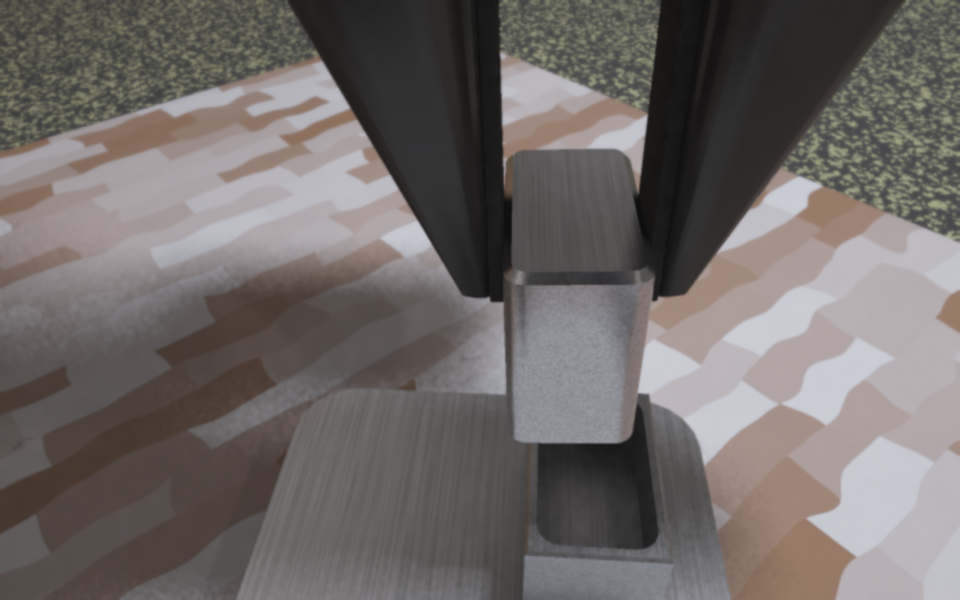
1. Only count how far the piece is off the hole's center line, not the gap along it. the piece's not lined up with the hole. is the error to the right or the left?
to the left
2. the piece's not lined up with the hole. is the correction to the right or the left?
to the right
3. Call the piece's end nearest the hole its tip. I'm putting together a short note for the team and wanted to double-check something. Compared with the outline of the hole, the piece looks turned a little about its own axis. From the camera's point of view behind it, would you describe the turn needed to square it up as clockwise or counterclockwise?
Clockwise
